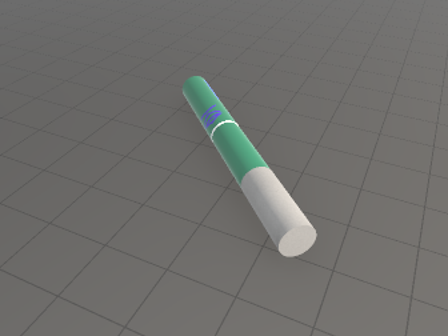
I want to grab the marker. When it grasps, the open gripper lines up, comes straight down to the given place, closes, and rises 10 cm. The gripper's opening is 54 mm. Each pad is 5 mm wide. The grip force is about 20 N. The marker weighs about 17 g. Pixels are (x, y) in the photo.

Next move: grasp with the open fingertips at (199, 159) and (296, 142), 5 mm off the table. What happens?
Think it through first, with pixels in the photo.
Way in: clear.
The fingers overlap it by 11 mm from their tips.
Width at the pads: 15 mm
Once gripped, the pads press on it head-on.
Weight: about 17 g
Center of mass: (234, 147), 0 mm horizontally from the middle of where it's gripped
The pads can hold that.
Answer: It's held firmly, and lifts cleanly.
